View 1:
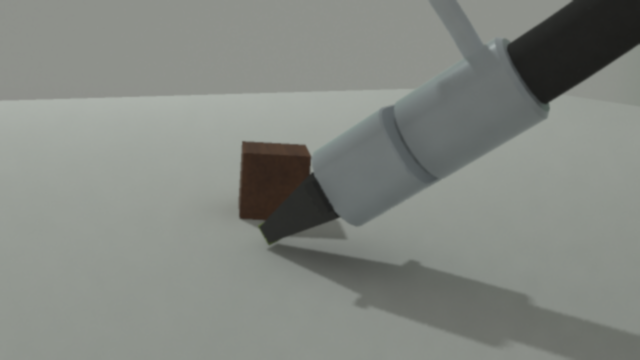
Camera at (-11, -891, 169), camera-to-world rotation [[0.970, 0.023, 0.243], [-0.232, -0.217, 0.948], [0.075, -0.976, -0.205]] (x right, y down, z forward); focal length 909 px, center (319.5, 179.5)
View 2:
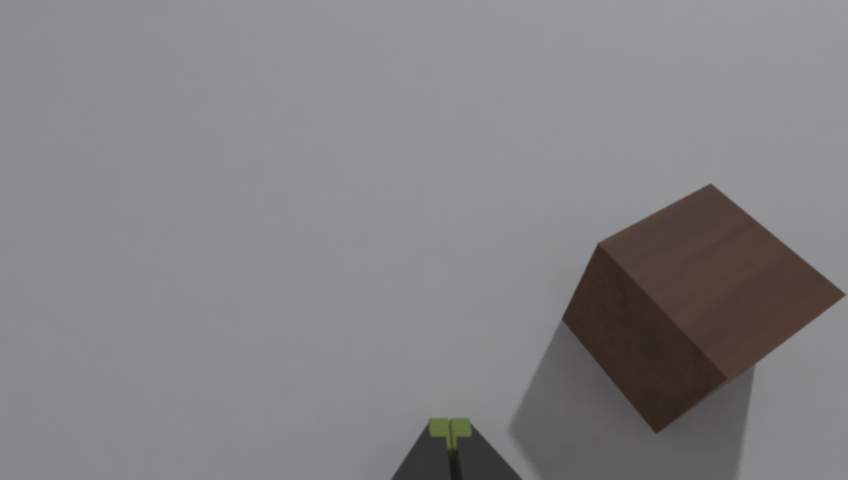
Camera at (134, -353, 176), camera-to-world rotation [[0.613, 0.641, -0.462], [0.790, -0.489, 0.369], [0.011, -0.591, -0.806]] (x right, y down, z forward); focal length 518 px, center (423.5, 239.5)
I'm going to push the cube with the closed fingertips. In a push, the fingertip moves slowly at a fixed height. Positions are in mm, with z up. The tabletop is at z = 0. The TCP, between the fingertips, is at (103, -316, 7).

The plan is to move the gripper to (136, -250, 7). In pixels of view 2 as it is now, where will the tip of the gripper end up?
(664, 394)

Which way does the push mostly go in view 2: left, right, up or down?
right

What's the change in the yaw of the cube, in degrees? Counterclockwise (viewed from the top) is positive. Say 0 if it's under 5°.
21

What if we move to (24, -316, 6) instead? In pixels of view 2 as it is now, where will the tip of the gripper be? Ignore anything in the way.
(319, 271)
